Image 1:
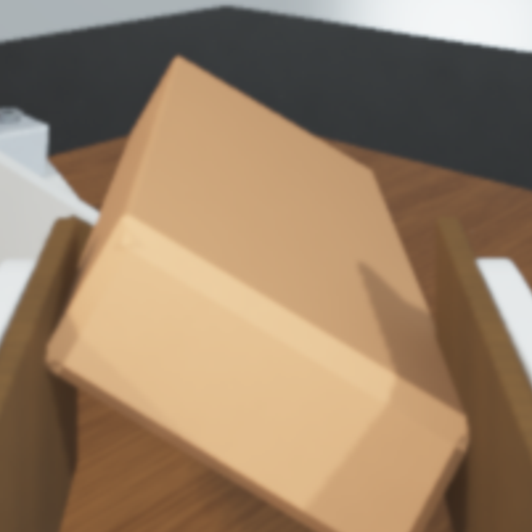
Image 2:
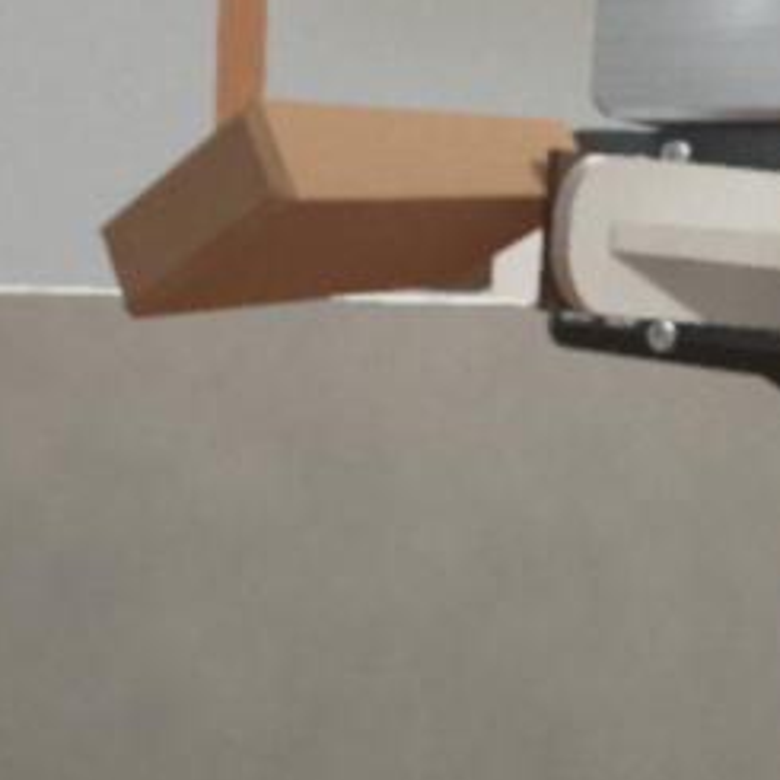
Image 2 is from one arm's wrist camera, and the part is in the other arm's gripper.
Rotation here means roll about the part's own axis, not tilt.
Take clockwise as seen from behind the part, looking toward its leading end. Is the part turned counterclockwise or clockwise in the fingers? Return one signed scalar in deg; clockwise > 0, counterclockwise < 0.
+30
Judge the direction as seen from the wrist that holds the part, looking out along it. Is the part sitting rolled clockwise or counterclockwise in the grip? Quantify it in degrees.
Clockwise, 30 degrees
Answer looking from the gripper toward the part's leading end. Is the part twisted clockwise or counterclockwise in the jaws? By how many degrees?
Clockwise, 30 degrees
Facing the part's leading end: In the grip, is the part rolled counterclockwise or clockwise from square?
Counterclockwise
